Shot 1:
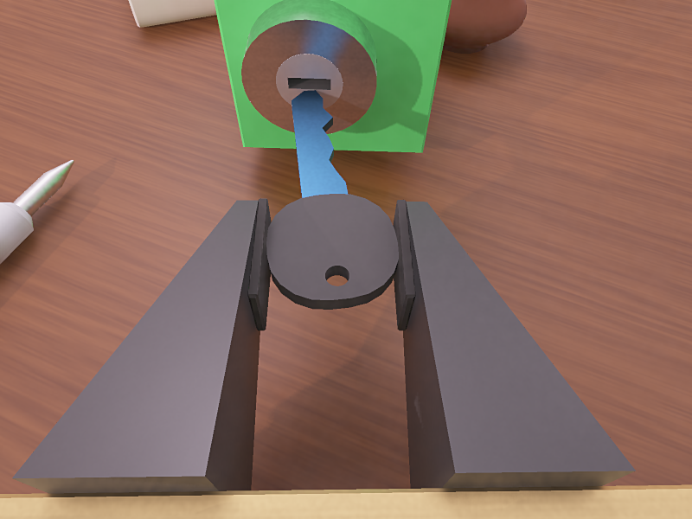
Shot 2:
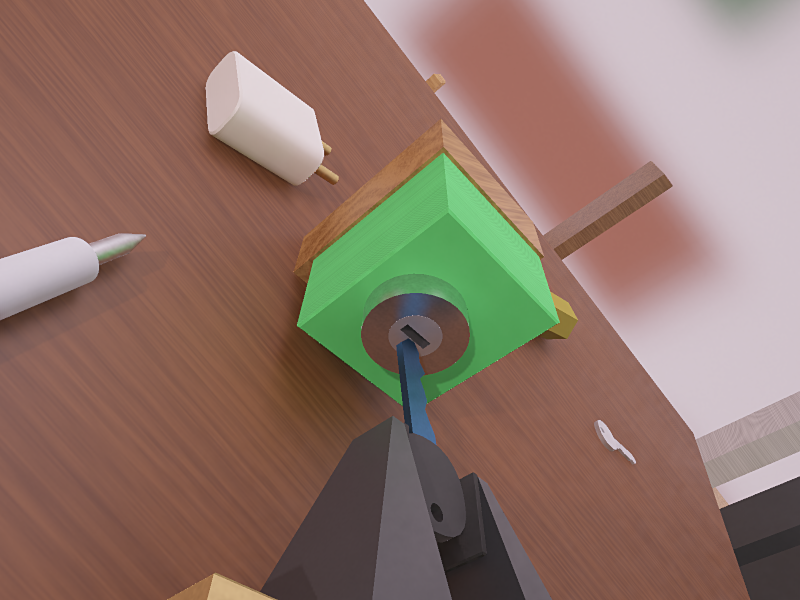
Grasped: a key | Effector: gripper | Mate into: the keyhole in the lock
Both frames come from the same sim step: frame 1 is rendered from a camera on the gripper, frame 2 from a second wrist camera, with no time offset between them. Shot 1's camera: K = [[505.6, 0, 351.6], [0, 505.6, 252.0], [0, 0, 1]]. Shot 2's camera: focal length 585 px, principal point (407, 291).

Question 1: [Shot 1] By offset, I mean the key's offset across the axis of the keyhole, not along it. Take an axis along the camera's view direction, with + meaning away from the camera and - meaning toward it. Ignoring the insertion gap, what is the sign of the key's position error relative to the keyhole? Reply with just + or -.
+
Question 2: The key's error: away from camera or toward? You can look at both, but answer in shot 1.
Away from the camera.
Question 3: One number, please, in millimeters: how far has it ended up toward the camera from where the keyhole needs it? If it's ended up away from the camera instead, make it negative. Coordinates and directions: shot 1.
-2.5 mm
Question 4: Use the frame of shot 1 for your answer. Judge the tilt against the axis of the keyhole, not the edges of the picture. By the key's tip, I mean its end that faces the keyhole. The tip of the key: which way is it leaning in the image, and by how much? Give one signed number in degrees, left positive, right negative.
9°
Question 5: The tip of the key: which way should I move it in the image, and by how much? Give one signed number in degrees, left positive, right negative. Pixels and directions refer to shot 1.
-9°
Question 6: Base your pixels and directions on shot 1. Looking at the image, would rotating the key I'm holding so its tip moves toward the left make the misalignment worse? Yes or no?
Yes
